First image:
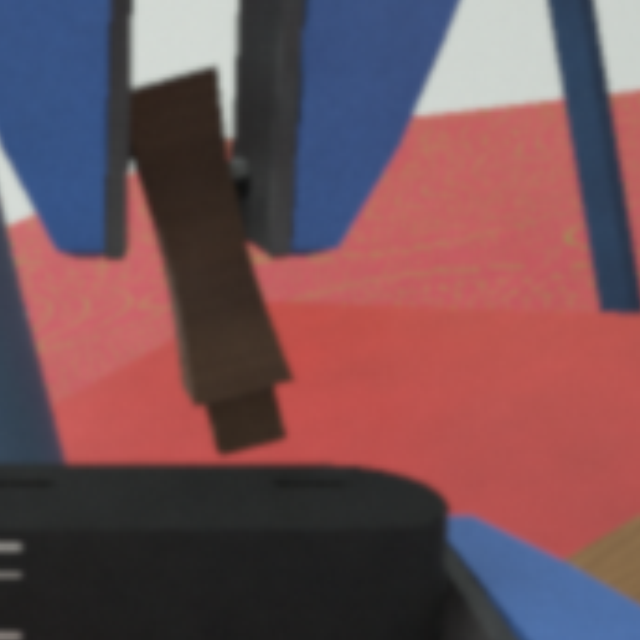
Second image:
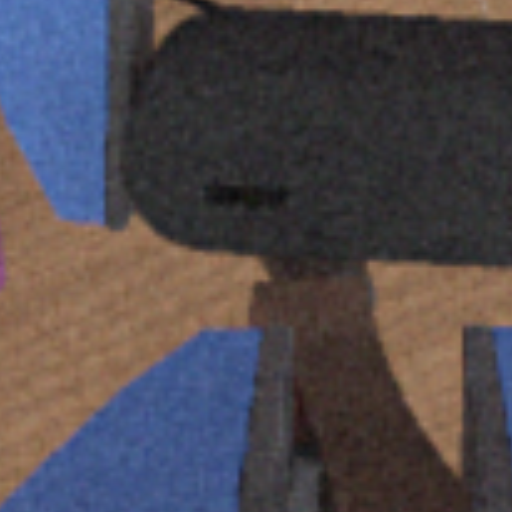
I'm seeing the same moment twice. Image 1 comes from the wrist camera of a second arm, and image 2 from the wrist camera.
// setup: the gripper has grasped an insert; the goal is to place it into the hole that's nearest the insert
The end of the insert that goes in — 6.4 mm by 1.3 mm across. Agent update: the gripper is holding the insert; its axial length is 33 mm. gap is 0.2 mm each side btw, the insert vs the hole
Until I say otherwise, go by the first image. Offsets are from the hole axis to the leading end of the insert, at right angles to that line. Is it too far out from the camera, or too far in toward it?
Too far out from the camera, 5.9 mm.
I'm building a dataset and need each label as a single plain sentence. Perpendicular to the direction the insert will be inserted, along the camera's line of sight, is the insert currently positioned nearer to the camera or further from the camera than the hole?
It is positioned further from the camera.
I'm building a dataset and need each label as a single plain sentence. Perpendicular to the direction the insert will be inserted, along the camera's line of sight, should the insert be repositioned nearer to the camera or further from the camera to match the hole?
It should be repositioned nearer to the camera.
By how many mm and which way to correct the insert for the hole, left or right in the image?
5.1 mm right
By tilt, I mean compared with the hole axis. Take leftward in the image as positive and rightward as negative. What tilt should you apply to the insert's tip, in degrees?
15°
